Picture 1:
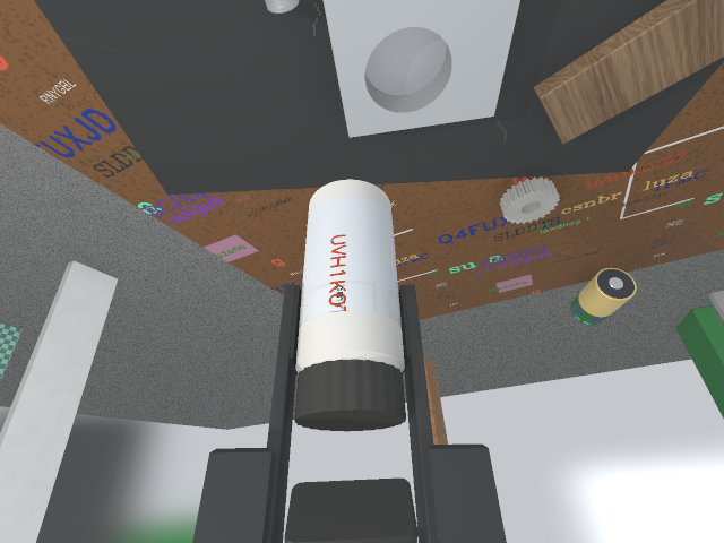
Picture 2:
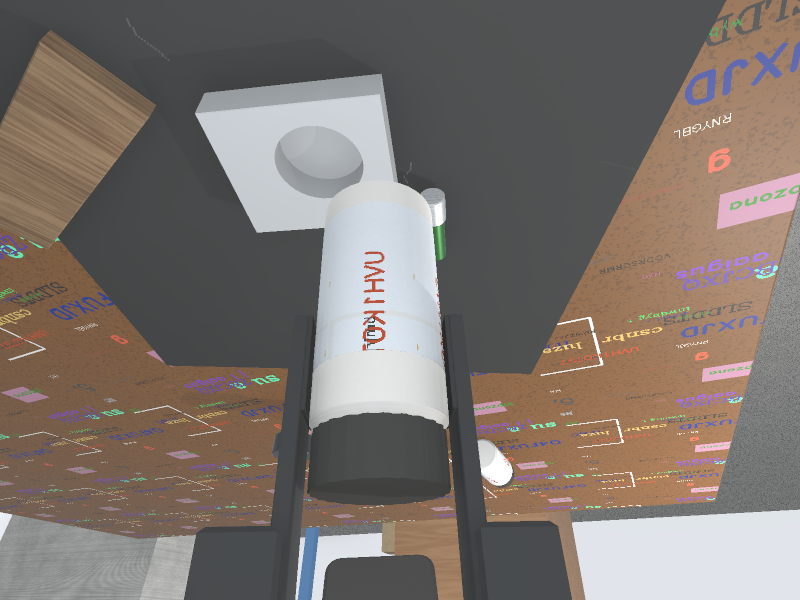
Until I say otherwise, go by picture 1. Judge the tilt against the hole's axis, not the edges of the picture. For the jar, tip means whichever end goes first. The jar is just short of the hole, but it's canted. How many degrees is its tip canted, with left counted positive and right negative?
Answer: -2°

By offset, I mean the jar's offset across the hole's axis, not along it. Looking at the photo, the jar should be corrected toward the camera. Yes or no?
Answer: Yes

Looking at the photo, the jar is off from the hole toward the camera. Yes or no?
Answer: No

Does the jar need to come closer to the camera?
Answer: Yes.

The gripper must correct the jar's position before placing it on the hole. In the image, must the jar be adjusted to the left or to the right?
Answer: To the right

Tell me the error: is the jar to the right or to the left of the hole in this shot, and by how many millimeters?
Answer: To the left, 29.2 millimeters

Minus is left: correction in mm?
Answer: 29.2 mm

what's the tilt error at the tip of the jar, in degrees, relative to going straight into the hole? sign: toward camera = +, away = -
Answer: -3°

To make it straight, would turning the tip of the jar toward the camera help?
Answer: Yes
